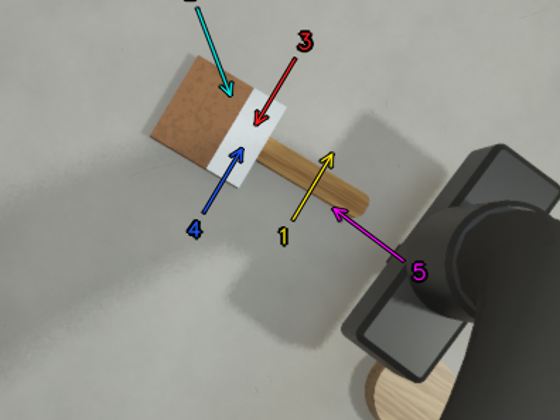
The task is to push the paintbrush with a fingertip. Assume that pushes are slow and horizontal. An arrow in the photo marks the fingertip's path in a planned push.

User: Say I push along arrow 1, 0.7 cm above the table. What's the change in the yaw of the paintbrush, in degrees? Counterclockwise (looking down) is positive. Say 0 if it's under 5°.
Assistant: 27
